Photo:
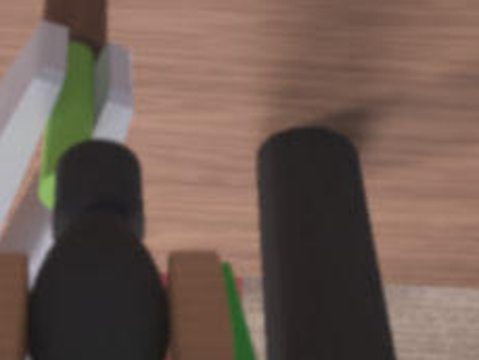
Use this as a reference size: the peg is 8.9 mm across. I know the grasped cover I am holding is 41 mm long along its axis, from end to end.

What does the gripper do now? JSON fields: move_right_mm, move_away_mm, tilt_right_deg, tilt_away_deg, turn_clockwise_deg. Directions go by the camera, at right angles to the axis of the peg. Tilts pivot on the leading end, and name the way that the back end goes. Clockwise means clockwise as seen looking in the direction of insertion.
{"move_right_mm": -5.1, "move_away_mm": 10.7, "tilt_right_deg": 0, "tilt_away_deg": 0, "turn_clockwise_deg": 0}
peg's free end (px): (65, 192)
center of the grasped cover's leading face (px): (98, 171)
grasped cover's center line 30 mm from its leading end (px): (98, 346)
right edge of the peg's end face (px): (92, 193)
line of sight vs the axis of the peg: 44°
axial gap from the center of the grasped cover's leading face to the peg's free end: 0.0064 m
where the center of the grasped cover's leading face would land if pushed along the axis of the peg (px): (98, 142)
